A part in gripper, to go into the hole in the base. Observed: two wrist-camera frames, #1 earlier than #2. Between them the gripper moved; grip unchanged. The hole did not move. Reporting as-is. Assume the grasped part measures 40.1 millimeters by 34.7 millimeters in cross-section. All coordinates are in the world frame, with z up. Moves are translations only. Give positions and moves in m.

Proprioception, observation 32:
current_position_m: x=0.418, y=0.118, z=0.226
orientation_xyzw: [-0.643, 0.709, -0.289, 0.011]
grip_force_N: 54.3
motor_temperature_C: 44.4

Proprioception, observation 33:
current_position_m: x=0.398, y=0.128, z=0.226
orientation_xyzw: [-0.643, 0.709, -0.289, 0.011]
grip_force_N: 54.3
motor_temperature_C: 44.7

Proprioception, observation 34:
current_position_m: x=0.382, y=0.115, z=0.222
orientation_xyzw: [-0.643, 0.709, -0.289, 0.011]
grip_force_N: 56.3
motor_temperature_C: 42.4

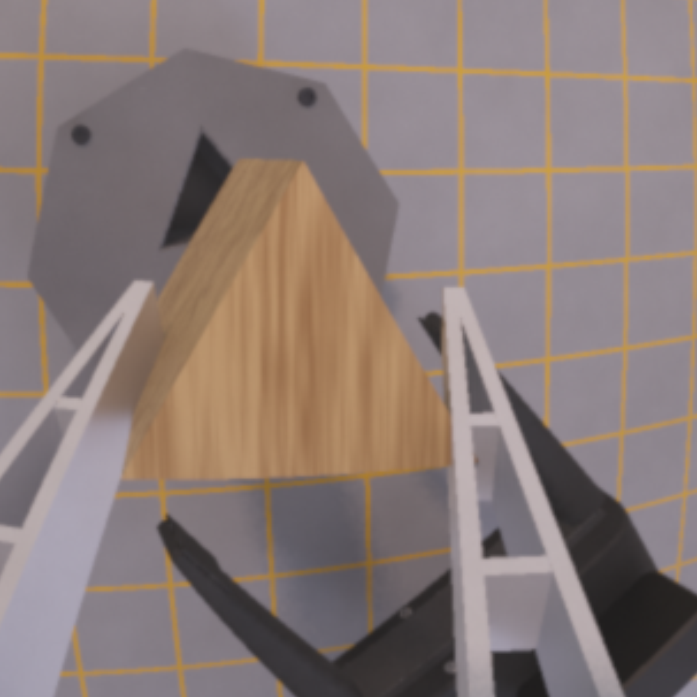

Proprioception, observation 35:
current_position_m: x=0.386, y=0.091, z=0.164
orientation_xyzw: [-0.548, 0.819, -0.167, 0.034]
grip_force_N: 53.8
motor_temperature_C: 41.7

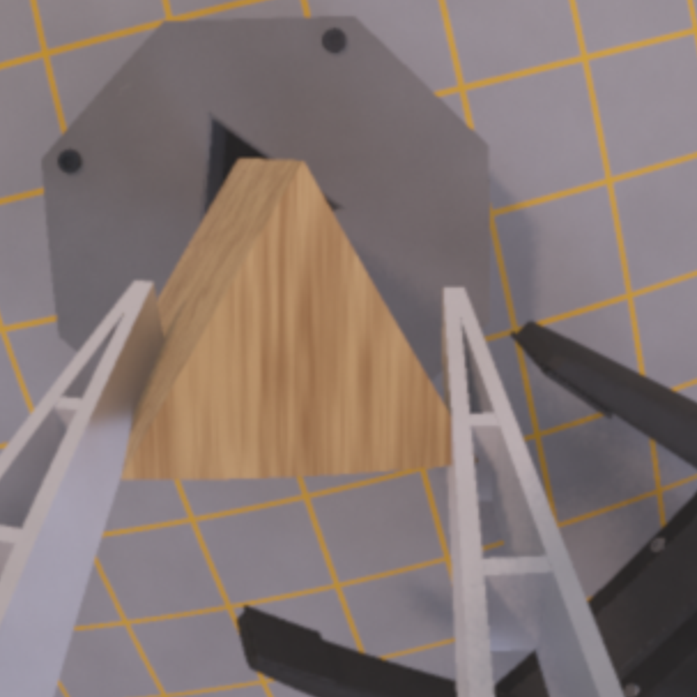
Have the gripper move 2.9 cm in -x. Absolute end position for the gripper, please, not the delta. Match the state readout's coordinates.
x=0.357, y=0.091, z=0.164
